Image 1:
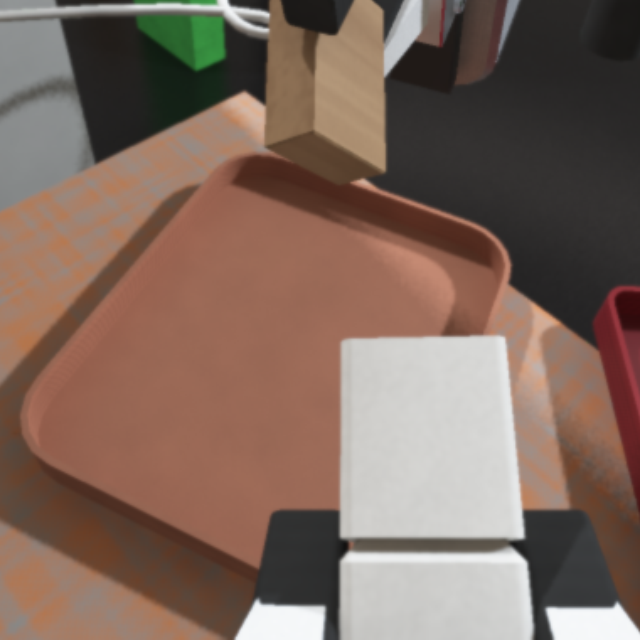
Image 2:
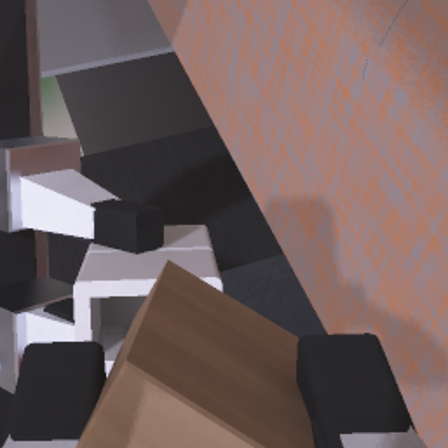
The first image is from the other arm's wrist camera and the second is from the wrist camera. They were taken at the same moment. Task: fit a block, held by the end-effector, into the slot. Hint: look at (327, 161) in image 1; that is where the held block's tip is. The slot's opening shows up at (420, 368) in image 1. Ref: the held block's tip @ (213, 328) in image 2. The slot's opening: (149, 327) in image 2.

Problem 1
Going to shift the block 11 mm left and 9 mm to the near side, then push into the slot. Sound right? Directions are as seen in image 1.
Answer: Not yet. That move goes the wrong way. Swing the block's rear end 7° to the far side, pivoting on its tip. Roll it 32° counterclockwise, as seen from its rear end. Shift the block 11 mm right and 9 mm to the near side. Then push it straight in.

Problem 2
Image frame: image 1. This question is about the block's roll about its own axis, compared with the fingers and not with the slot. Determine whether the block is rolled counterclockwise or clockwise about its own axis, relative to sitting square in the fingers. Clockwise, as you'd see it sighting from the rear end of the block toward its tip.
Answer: clockwise

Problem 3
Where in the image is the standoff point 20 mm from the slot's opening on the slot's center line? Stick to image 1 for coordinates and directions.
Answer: (412, 202)

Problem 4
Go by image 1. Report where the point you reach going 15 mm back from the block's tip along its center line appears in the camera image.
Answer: (328, 65)

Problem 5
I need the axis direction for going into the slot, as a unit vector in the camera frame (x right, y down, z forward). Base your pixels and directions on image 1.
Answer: [0.00, 0.91, -0.42]

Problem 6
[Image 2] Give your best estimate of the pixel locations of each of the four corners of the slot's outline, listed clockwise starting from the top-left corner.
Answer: (89, 297), (206, 293), (208, 358), (92, 361)

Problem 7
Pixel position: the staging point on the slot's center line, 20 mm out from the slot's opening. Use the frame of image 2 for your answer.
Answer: (146, 385)

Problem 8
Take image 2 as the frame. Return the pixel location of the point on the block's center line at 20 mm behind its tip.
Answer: (200, 417)

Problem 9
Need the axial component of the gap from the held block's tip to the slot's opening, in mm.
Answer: 31 mm

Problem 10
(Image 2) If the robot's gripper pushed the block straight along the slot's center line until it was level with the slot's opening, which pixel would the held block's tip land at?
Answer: (199, 254)

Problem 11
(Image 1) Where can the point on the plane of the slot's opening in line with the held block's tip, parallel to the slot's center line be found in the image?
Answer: (323, 387)

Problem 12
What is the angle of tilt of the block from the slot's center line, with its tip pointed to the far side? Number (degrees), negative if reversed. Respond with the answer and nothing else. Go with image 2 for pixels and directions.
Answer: 0
